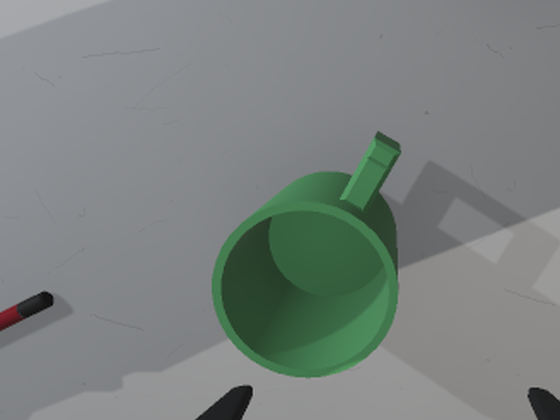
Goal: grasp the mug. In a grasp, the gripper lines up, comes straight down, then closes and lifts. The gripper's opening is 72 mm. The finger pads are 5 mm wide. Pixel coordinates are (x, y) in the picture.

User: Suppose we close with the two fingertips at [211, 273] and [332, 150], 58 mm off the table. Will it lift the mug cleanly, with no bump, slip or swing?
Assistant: No
